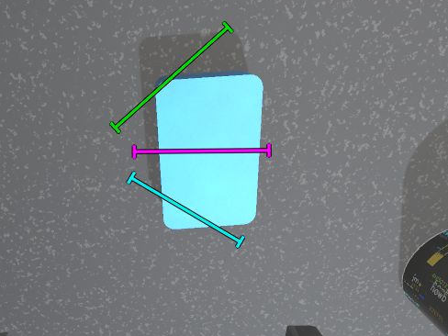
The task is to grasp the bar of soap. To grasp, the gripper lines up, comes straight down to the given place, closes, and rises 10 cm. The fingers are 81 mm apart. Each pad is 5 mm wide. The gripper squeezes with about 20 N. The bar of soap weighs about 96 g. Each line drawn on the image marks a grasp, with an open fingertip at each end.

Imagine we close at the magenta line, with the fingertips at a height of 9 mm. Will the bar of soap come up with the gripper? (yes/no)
yes
